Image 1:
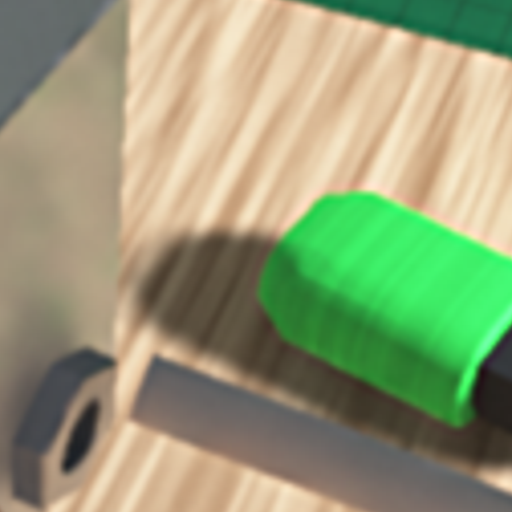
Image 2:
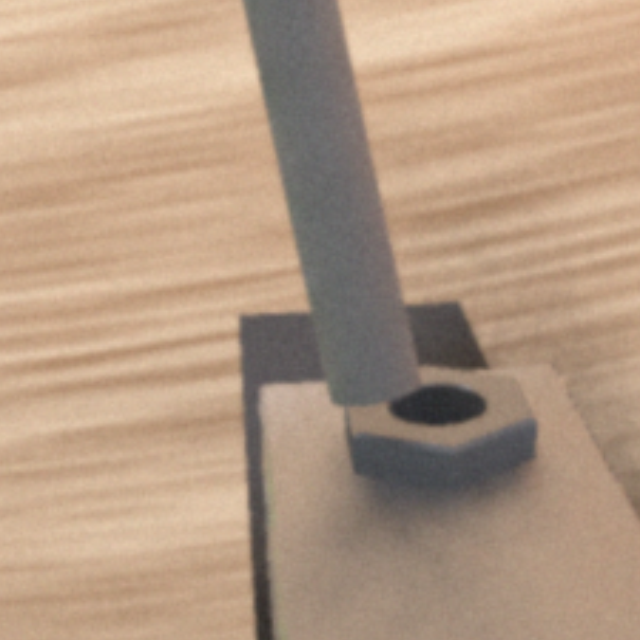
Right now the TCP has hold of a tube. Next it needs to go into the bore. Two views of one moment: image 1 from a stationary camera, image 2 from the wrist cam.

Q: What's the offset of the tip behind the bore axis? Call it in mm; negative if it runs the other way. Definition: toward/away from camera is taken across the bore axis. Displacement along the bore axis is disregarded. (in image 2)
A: -4.4
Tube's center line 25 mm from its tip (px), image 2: [307, 79]
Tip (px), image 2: [376, 391]
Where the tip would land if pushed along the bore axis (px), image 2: [376, 429]
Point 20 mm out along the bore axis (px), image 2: [434, 169]

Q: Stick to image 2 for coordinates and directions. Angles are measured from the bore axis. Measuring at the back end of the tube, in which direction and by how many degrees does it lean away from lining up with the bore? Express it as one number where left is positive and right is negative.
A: +11°
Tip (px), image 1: [141, 387]
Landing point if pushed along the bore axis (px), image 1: [110, 374]

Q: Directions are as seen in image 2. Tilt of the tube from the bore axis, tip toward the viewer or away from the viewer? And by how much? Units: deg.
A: Toward, 8°

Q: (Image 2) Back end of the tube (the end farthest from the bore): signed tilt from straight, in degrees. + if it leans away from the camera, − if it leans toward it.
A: 8°
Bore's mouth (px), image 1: [82, 436]
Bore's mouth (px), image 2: [438, 403]
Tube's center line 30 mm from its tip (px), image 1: [433, 500]

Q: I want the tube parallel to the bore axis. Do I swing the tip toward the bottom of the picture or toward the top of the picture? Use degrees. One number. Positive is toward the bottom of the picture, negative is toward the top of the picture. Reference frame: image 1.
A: -2

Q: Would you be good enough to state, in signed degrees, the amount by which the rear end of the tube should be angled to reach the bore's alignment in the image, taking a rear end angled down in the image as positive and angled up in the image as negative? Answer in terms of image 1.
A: +2°
